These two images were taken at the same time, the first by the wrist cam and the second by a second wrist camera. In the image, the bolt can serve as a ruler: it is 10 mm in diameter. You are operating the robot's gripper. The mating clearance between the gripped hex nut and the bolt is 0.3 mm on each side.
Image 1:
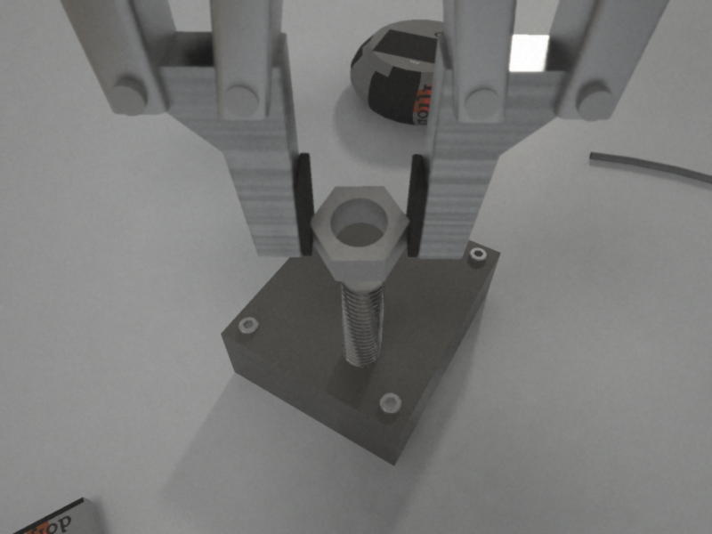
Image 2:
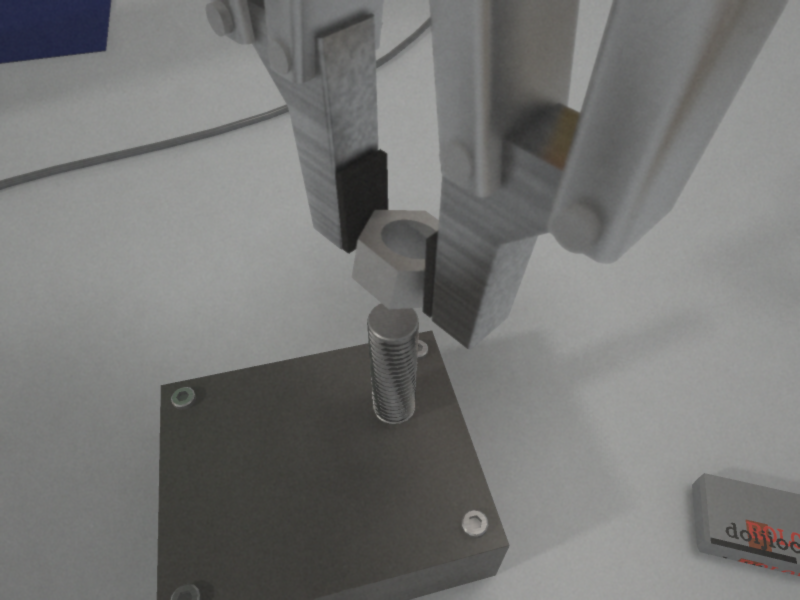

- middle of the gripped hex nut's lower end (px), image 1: (360, 245)
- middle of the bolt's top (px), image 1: (363, 273)
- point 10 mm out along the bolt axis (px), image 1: (364, 242)
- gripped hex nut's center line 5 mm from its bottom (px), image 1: (359, 232)
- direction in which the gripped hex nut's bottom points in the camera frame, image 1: [0.03, 0.47, 0.88]
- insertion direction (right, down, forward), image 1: [-0.01, 0.65, 0.76]
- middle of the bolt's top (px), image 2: (393, 319)
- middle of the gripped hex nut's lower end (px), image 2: (402, 277)
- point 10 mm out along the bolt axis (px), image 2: (392, 284)
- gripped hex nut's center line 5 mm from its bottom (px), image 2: (408, 255)
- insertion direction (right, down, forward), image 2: [-0.01, 0.65, 0.76]
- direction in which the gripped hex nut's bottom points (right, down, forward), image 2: [-0.19, 0.72, 0.66]
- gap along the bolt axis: 11.0 mm
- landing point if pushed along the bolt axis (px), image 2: (402, 316)
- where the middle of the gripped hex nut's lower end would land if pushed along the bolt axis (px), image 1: (360, 280)
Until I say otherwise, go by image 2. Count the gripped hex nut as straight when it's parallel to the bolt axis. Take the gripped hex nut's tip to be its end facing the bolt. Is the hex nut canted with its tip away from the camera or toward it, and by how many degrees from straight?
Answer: Tip toward the camera, 7°
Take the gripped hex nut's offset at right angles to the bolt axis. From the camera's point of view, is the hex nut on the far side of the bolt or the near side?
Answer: The far side
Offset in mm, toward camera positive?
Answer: -0.7 mm
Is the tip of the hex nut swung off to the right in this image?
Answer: No.
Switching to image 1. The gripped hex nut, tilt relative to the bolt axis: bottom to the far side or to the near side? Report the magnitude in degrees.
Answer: far side, 13°
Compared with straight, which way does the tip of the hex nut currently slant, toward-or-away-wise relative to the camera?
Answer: Away from the camera
